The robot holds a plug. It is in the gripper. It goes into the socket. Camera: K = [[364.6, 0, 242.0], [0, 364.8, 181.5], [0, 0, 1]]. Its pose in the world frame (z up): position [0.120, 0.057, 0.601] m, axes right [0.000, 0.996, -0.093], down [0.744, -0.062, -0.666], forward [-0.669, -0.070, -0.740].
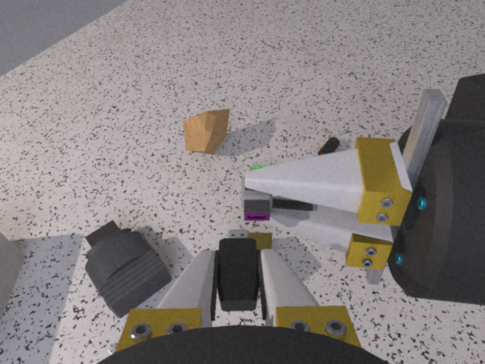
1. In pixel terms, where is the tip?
x=237, y=231
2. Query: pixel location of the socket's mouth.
x=257, y=217
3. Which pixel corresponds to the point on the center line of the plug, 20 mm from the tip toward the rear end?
x=238, y=271
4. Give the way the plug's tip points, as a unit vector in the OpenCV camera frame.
[-0.02, -0.65, 0.76]
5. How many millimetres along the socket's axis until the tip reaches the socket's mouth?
11.6 mm
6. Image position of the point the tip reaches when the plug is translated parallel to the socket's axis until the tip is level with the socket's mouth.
x=238, y=211
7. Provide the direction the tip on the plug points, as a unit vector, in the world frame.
[-0.99, -0.03, -0.13]
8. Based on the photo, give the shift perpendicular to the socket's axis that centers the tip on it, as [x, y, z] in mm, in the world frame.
[0.6, 7.8, -4.2]
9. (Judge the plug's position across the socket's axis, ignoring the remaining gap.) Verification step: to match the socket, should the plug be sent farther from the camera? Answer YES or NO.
YES
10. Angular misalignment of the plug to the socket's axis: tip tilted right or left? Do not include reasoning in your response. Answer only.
Left
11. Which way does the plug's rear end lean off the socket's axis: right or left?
Right
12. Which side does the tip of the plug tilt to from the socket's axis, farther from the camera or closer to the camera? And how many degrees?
0.0 degrees
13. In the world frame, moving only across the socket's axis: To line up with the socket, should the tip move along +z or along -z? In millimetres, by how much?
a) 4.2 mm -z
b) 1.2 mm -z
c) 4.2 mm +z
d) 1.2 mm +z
a
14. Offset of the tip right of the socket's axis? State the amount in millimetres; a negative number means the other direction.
-8.2
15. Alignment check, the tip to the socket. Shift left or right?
Right
